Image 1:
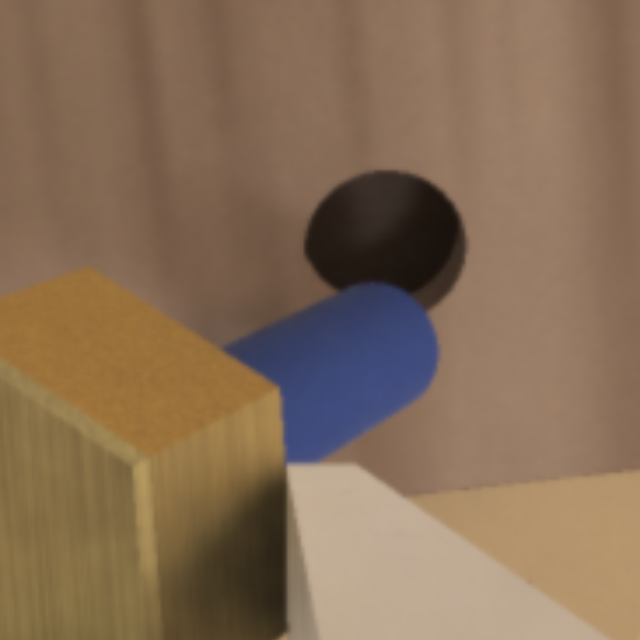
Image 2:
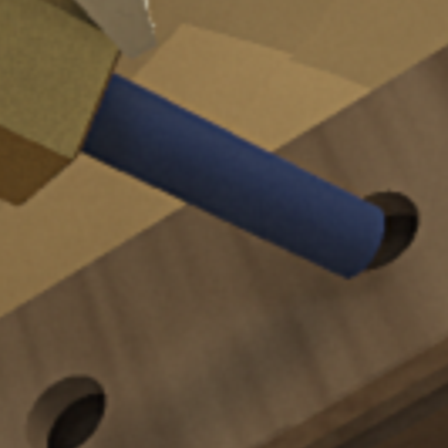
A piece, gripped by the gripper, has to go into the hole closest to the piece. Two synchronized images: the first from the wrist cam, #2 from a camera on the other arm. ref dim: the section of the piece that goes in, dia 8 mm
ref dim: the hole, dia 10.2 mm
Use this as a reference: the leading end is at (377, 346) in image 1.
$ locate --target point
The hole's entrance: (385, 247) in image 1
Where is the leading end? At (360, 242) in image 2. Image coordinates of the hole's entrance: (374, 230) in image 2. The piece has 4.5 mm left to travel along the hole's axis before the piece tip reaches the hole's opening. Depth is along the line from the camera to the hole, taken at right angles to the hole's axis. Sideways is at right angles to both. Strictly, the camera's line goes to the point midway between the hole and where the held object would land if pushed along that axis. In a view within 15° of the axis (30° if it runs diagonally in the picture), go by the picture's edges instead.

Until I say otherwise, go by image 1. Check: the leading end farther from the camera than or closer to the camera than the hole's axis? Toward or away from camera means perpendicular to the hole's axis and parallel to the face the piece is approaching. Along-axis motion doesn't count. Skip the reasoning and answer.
farther
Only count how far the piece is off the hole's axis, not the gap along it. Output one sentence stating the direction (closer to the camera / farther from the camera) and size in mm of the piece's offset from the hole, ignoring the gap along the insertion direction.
The piece is 4.4 mm farther from the camera.
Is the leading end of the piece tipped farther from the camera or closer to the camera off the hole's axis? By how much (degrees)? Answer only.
farther, 16 deg
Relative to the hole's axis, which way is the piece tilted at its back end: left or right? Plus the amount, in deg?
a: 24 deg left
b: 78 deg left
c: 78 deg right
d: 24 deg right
a
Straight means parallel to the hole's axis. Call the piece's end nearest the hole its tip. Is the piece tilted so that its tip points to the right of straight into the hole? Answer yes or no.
yes
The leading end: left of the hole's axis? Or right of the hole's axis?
left
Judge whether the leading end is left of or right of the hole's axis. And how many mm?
left, 2.1 mm
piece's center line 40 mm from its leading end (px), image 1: (36, 532)
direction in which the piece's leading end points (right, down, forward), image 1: [0.46, -0.07, 0.89]
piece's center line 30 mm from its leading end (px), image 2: (99, 113)
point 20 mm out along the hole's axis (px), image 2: (290, 109)
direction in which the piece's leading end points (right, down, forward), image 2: [0.78, 0.31, 0.54]
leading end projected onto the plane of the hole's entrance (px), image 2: (377, 267)
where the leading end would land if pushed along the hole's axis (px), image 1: (370, 320)
